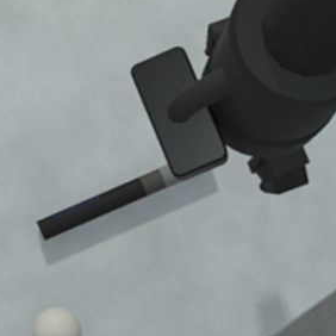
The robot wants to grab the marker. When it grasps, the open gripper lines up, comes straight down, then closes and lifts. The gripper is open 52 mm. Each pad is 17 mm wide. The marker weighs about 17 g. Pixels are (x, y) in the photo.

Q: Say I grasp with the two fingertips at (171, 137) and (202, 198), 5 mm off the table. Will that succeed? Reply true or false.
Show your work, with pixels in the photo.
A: Way in: clear.
The fingers overlap it by 11 mm from their tips.
Width at the pads: 16 mm
Once gripped, the pads press on it head-on.
Weight: about 17 g
Center of mass: (125, 194), 52 mm horizontally from the middle of where it's gripped
The pads can hold that.
Answer: true
